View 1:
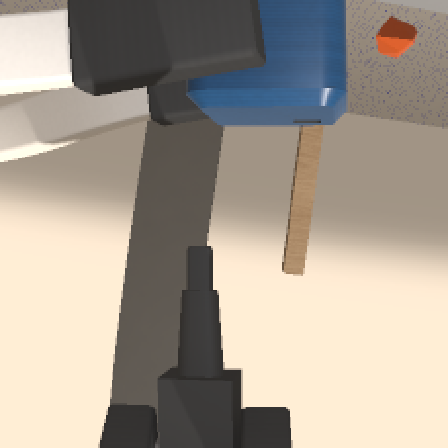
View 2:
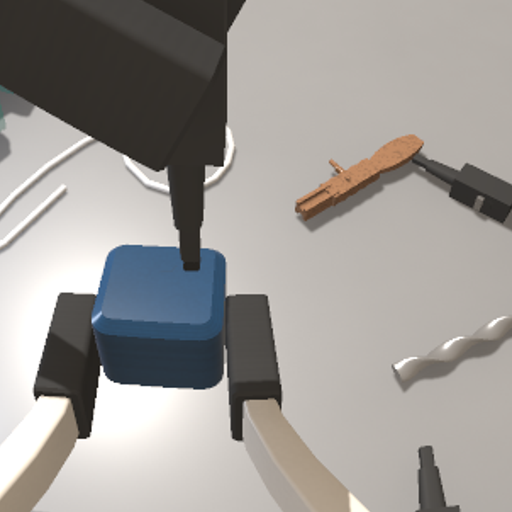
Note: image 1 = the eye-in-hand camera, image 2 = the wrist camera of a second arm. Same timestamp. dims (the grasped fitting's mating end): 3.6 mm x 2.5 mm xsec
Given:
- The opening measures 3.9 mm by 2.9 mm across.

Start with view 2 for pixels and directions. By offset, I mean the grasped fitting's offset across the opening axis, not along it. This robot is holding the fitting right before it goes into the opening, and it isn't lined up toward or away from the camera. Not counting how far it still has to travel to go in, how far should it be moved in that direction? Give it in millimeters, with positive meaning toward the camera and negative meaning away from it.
-16.0 mm
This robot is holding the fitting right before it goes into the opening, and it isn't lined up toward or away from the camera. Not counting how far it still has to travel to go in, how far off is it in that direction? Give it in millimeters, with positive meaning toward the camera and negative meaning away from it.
+16.0 mm
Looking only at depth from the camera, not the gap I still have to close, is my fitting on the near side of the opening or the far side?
It's on the near side.
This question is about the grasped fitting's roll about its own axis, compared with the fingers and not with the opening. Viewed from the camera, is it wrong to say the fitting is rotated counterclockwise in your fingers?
No
